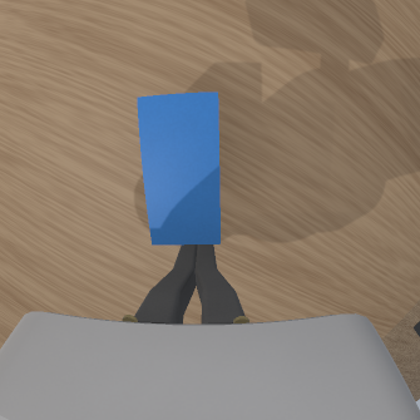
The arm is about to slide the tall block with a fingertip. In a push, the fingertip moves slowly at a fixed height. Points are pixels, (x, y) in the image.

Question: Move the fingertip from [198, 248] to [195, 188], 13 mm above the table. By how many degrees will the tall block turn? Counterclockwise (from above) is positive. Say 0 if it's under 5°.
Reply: 0
